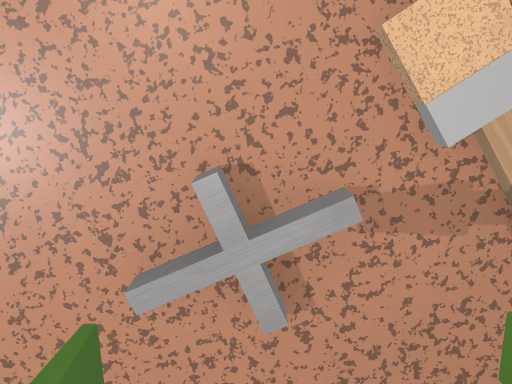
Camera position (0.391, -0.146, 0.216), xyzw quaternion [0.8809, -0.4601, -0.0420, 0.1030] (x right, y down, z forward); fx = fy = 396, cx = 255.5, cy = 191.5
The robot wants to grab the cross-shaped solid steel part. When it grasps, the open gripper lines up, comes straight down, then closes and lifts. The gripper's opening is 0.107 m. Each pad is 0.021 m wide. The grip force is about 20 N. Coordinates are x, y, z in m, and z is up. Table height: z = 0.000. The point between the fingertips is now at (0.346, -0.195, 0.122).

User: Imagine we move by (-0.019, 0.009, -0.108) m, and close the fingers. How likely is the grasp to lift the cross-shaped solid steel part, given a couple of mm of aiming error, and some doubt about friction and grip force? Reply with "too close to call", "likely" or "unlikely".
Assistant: too close to call

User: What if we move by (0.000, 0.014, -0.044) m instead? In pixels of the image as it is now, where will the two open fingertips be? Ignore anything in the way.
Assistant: (111, 265) and (401, 257)

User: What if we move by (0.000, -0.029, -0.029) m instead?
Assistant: (205, 348) and (511, 339)

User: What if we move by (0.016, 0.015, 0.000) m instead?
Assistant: (81, 282) and (502, 270)
